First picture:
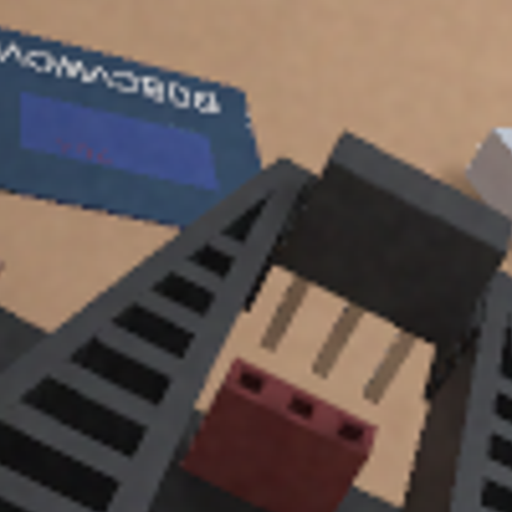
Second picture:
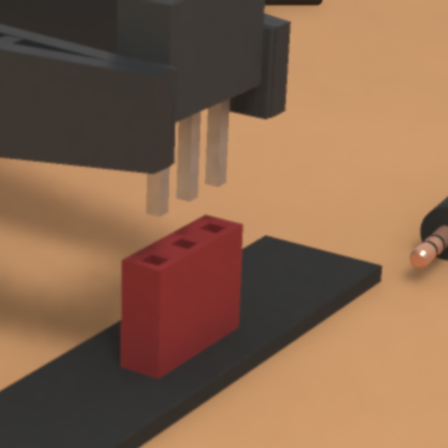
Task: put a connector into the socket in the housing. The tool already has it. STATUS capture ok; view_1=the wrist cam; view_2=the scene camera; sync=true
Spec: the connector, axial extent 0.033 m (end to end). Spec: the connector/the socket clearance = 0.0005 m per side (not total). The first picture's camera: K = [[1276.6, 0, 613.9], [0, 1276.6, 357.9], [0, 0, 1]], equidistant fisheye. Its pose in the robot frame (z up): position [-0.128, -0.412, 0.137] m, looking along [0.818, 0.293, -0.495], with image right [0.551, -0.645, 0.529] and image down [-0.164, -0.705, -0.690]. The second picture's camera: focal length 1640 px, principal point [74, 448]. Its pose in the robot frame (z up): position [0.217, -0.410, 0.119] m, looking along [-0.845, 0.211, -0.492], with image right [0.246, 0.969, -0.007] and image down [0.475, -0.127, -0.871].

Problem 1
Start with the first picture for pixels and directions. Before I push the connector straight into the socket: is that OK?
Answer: Yes. It's lined up and straight, so push it straight in.
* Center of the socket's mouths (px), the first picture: [301, 406]
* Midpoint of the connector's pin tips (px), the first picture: [319, 370]
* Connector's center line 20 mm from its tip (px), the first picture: [380, 264]
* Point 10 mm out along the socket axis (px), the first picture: [329, 357]
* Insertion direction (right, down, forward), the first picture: [-0.53, 0.69, 0.49]
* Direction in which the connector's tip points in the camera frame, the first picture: [-0.52, 0.69, 0.50]
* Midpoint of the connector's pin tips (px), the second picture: [187, 197]
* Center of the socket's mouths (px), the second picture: [183, 241]
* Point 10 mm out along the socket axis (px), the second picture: [185, 180]
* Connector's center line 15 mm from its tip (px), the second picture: [190, 101]
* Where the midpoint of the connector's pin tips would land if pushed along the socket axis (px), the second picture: [185, 241]
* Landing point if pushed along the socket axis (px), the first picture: [299, 404]
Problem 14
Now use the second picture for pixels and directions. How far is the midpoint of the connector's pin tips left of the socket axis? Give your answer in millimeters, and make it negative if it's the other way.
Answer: 0
